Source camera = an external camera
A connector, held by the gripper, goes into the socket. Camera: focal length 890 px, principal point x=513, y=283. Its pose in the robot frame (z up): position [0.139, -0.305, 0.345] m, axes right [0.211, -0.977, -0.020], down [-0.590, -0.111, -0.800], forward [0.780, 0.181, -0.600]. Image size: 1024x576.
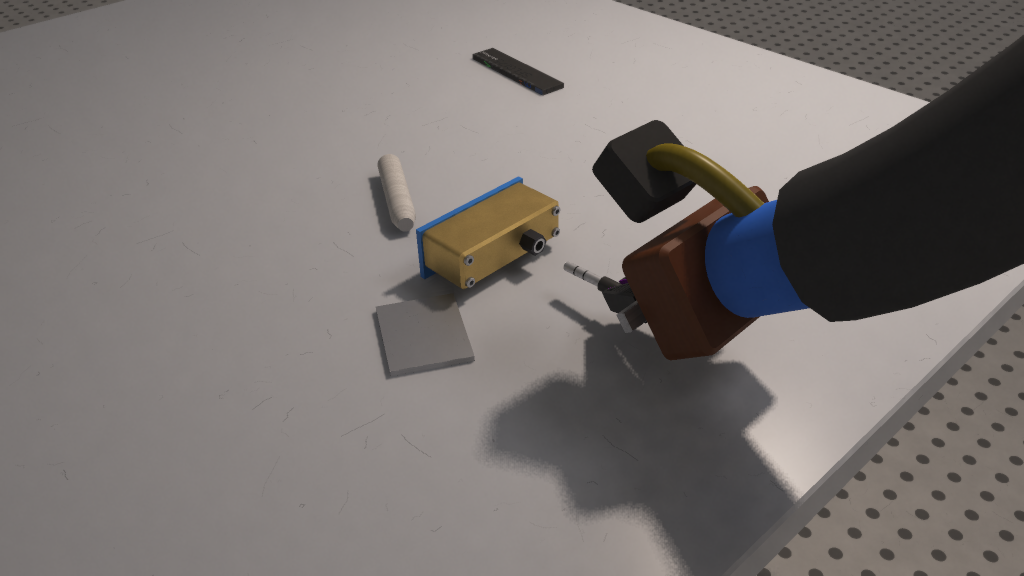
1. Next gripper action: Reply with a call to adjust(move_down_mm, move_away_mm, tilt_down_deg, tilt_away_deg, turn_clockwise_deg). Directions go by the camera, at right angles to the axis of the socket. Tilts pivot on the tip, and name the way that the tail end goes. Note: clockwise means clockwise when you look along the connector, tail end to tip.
adjust(-2.8, 2.9, 2, 2, 0)

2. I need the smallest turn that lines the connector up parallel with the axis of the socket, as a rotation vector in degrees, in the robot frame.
[2, -2, 0]

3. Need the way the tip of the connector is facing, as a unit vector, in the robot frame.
[0.54, 0.84, -0.05]
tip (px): x=565, y=265
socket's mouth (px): x=539, y=245
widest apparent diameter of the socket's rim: 11 px
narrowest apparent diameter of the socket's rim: 6 px
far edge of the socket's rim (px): x=541, y=247
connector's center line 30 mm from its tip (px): x=602, y=283
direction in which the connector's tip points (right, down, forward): [-0.70, -0.37, 0.61]
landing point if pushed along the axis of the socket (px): x=534, y=248
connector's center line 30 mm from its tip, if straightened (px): x=602, y=285
